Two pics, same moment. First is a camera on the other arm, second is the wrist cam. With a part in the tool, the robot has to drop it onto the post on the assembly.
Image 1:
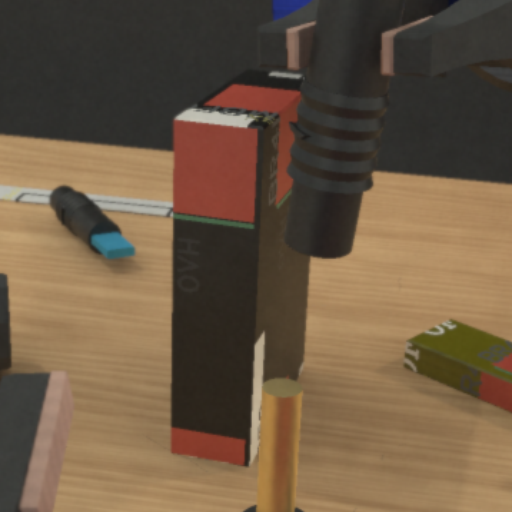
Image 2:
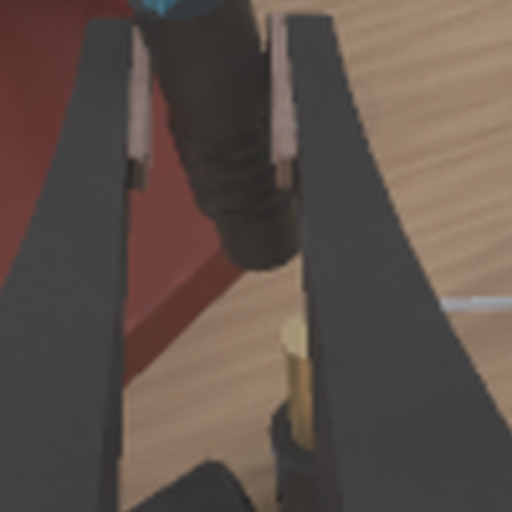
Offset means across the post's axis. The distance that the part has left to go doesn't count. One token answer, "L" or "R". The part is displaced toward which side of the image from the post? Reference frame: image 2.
L
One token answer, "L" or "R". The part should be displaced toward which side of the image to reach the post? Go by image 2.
R
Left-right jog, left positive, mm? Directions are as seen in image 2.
-5 mm
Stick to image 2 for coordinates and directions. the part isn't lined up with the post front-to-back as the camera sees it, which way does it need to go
back, away from the camera
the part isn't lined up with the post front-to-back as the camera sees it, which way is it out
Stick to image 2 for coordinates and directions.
forward, toward the camera
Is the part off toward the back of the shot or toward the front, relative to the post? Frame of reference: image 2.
Toward the front
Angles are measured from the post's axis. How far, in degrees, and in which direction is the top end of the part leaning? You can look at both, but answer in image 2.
7° to the left
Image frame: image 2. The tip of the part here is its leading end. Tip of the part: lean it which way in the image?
Left
